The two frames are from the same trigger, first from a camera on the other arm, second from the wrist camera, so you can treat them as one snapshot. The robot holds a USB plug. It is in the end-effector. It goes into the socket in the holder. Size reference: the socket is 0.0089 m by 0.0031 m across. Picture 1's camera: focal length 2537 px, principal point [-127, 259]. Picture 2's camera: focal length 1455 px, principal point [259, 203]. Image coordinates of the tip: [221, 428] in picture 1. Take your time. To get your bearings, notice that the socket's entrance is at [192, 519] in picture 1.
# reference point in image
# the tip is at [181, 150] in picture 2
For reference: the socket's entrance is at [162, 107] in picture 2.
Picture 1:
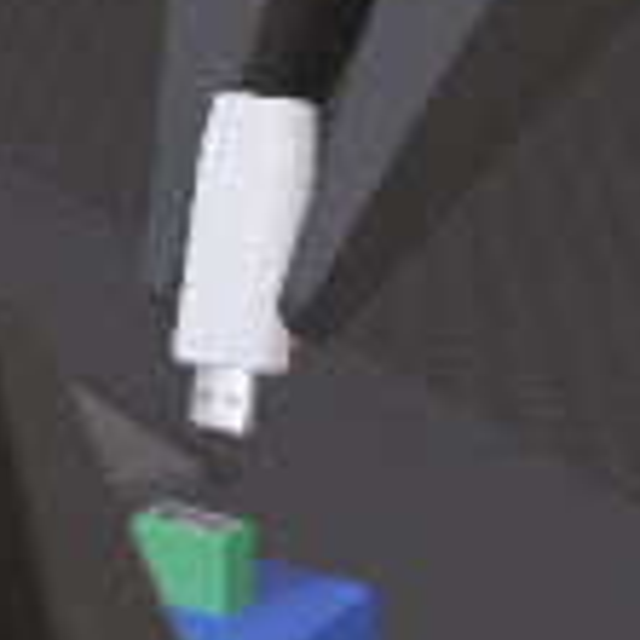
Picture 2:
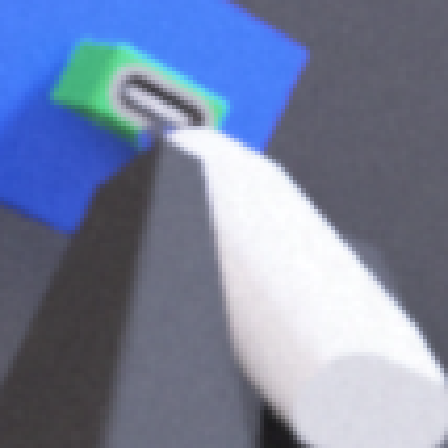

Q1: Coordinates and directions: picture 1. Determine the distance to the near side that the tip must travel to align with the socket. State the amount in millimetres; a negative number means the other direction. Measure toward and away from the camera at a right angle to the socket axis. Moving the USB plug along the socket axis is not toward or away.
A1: 2.3
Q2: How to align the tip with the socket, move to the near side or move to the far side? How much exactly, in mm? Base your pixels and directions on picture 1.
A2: near side, 2.3 mm
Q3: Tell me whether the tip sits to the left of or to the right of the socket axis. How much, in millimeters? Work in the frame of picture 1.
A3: right, 3.1 mm
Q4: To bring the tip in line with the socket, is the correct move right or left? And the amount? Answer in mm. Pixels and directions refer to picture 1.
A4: left, 3.1 mm
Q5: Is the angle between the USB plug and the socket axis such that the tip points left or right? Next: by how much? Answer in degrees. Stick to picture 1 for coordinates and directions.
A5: left, 7.0°
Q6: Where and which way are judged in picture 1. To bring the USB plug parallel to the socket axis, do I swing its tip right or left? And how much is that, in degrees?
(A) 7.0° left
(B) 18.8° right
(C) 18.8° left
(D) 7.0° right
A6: D
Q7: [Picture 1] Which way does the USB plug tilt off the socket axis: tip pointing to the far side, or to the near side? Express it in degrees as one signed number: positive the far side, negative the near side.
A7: -18.1
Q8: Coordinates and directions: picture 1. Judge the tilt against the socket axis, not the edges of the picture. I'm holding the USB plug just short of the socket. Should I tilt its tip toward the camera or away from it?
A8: Away from the camera.
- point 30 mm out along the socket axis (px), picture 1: [194, 263]
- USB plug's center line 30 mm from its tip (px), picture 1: [257, 161]
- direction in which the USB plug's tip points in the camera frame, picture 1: [-0.13, 0.99, 0.00]
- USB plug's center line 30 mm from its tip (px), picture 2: [330, 350]
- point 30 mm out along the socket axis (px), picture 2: [347, 145]
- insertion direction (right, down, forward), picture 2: [-0.48, -0.14, 0.86]
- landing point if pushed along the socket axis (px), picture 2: [130, 137]
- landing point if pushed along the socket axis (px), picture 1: [220, 511]
